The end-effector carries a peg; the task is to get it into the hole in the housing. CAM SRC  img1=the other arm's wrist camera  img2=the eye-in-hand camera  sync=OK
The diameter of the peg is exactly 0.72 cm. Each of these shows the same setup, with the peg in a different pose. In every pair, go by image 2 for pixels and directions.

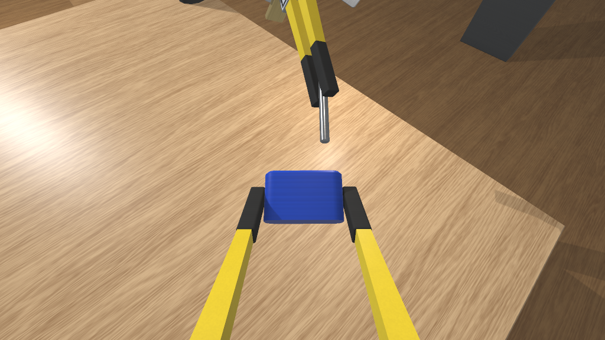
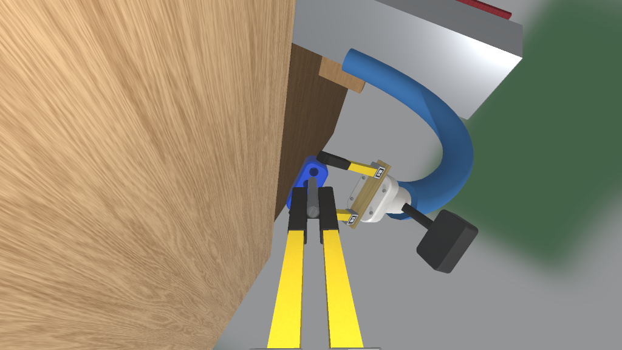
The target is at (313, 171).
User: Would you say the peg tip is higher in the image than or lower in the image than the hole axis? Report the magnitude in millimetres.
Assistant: 1.1 mm lower
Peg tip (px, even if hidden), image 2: (312, 180)

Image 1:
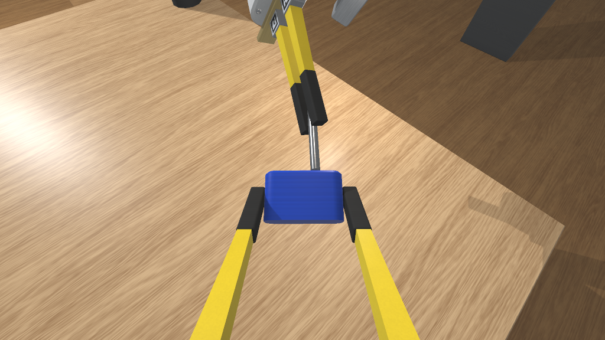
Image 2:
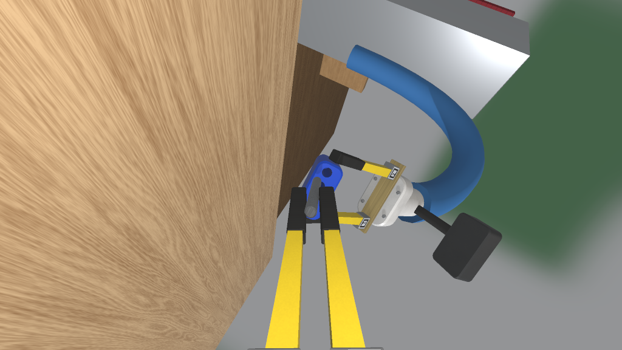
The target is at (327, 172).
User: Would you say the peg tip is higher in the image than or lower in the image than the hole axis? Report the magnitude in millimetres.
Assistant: 5.8 mm lower
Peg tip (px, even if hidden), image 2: (317, 180)

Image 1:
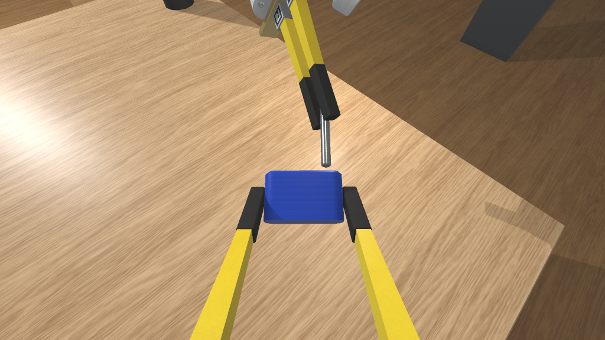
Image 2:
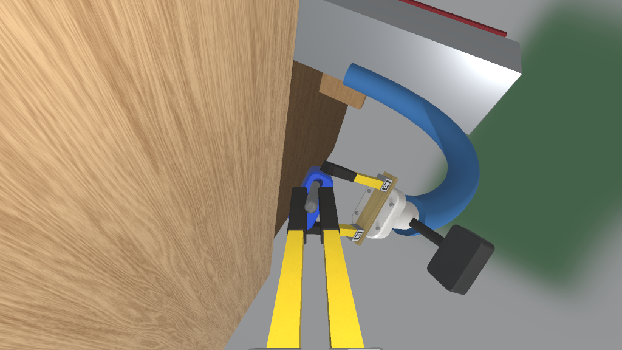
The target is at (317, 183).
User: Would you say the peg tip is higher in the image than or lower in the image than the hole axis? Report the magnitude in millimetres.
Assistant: 0.1 mm lower
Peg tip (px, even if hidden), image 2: (315, 185)

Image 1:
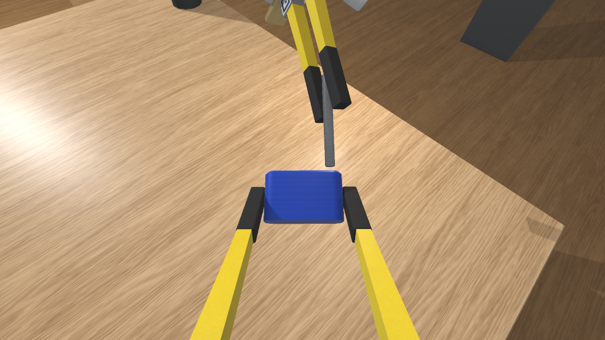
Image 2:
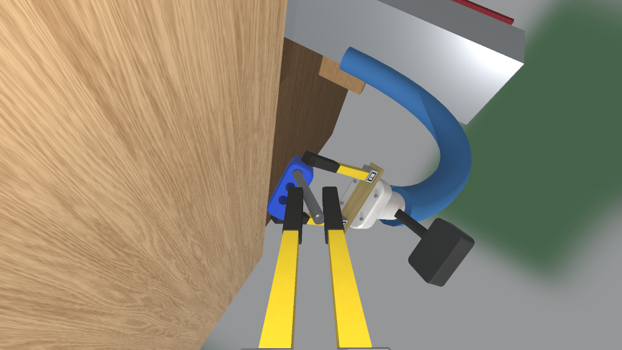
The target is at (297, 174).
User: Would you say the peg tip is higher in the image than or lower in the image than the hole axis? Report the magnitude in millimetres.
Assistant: 1.9 mm higher
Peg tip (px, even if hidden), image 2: (296, 173)

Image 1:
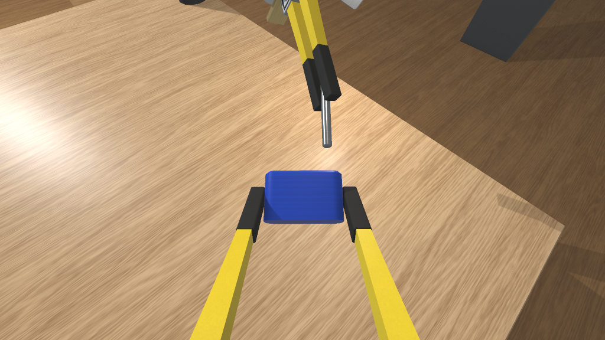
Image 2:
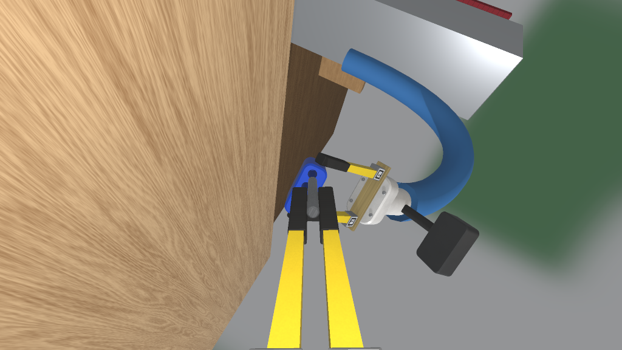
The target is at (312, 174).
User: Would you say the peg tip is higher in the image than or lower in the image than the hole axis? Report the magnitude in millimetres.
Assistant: 0.0 mm
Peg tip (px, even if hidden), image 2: (312, 180)

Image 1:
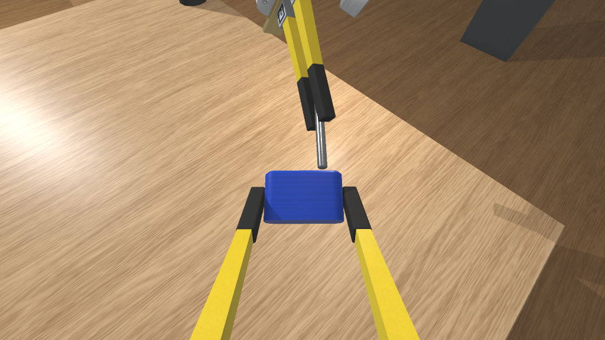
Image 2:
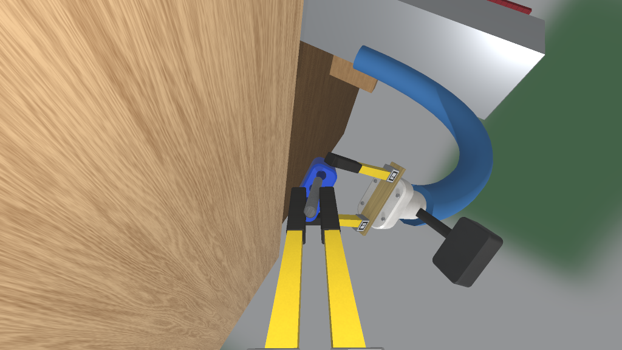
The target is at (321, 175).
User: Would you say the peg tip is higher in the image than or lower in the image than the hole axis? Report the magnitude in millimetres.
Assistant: 3.1 mm lower
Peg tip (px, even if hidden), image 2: (318, 180)
